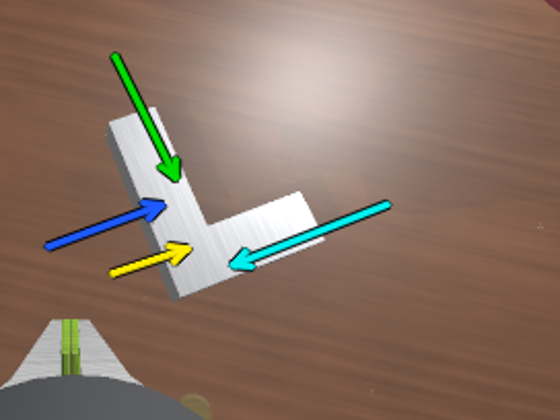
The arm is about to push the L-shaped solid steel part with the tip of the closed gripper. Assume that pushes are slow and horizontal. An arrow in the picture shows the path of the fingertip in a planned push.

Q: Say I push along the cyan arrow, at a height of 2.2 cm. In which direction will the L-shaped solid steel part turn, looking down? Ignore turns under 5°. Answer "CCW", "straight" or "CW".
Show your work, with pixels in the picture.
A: The push goes from (387, 204) to (233, 264).
In the picture, it goes mostly left.
The center of mass is at (196, 215). Projected to the push's height, it's at (199, 211).
The push's line passes below the center of mass.
Pushing left, below the center of mass, turns it clockwise.
Answer: CW
